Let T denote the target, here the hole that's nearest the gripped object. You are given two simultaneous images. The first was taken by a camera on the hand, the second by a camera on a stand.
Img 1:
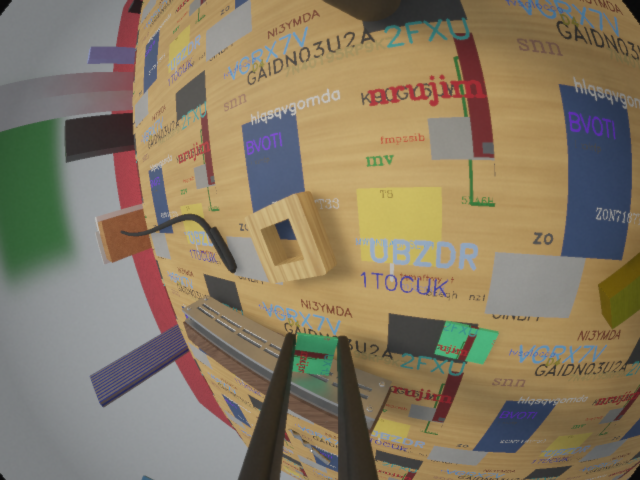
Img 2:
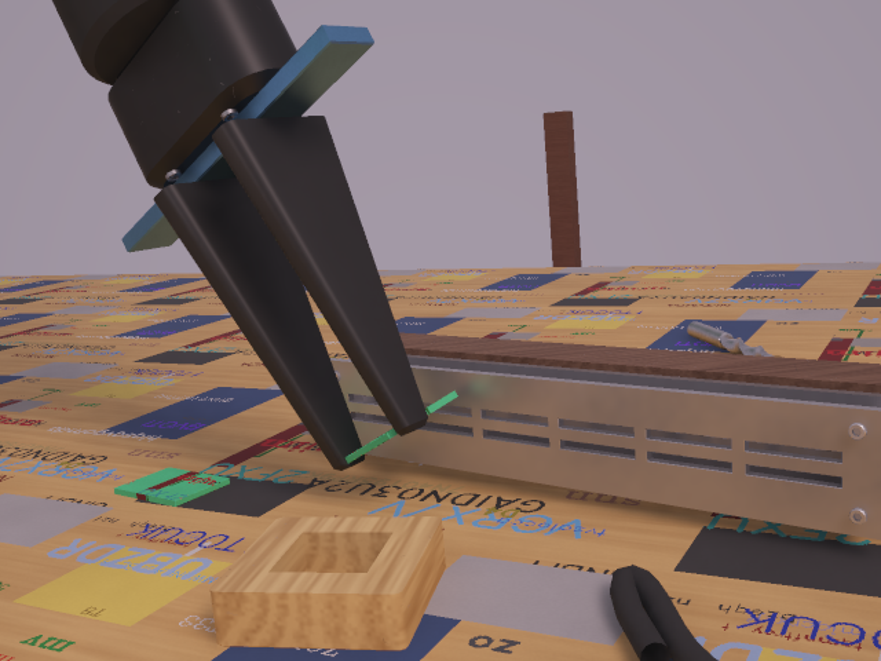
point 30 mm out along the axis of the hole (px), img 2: (378, 434)
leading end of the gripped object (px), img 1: (310, 372)
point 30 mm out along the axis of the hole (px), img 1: (312, 343)
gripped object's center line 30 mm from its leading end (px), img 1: (317, 338)
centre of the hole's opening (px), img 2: (440, 408)
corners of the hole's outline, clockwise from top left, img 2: (410, 401), (470, 408), (471, 416), (411, 409)
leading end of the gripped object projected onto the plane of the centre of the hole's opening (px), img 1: (310, 375)
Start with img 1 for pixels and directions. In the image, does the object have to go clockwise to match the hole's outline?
Yes.
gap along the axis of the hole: 2.7 mm
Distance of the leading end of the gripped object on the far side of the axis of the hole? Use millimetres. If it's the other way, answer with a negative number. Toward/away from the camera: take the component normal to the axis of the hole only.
-1.4
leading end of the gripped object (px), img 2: (434, 406)
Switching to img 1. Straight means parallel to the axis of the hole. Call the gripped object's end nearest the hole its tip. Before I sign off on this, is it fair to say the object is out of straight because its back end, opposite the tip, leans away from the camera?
Yes
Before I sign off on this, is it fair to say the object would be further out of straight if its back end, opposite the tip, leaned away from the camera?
Yes
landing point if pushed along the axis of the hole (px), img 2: (439, 404)
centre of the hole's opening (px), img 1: (311, 373)
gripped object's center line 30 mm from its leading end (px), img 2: (371, 445)
